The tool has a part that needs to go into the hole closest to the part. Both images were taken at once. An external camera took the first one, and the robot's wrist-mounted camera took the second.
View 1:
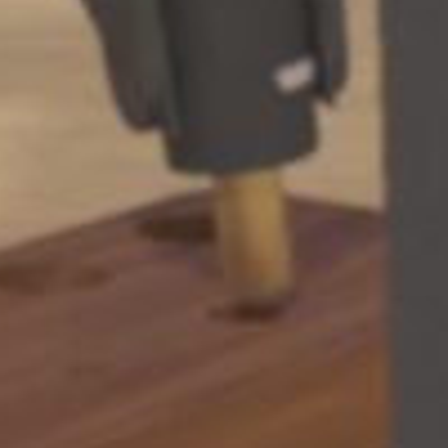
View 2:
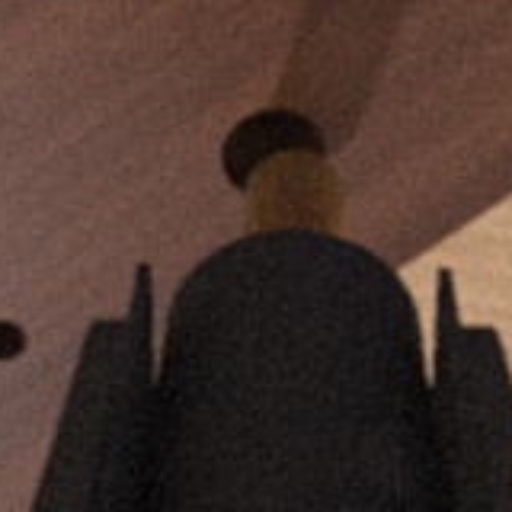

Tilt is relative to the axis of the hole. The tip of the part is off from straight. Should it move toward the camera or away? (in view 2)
toward
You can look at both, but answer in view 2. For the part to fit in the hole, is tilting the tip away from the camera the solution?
No
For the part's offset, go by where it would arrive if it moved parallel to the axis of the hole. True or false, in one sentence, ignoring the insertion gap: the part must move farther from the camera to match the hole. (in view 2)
False, it must not move farther from the camera.
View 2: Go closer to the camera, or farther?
Closer.
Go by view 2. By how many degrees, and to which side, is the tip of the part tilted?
7° to the right
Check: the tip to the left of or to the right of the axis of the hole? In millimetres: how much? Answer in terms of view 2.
1 mm right
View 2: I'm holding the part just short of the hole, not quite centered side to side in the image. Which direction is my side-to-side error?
Rightward.
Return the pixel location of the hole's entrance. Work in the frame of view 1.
[246, 313]
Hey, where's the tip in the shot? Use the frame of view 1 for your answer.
[261, 286]
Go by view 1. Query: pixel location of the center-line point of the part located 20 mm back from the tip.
[241, 136]
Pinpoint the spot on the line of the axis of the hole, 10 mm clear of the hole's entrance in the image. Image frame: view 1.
[246, 237]
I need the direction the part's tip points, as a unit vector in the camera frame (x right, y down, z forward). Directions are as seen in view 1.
[0.09, 0.97, 0.24]
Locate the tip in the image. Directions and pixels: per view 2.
[295, 190]
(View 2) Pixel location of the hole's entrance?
[273, 154]
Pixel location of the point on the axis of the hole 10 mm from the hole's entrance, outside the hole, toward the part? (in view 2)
[285, 228]
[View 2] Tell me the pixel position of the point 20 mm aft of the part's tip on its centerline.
[292, 364]
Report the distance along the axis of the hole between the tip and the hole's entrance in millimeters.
4 mm
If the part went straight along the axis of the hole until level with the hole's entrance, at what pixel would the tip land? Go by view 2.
[290, 164]
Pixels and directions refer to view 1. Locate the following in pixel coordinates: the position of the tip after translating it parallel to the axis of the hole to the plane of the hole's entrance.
[261, 314]
